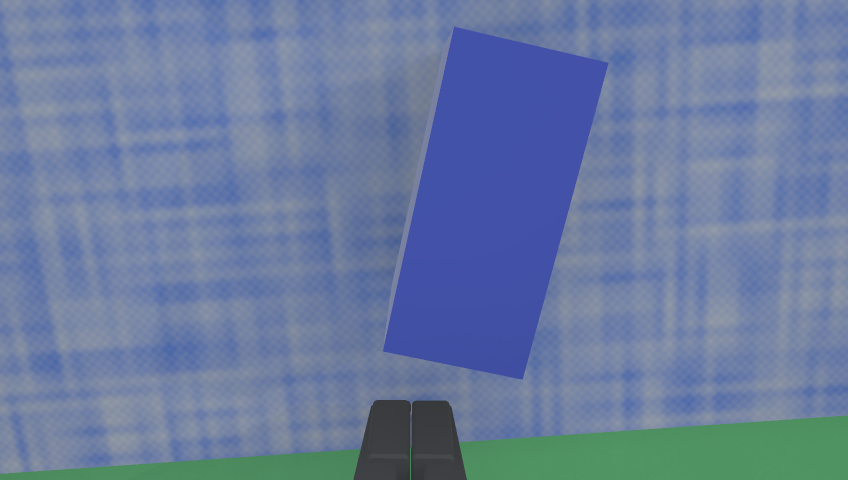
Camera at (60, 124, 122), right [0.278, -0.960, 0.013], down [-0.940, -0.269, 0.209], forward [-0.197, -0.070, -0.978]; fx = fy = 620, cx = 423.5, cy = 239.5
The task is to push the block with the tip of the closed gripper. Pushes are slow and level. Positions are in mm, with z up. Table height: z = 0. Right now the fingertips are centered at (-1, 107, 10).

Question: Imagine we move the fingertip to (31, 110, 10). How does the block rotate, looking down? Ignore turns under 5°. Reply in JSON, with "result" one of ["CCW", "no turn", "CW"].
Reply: {"result": "no turn"}
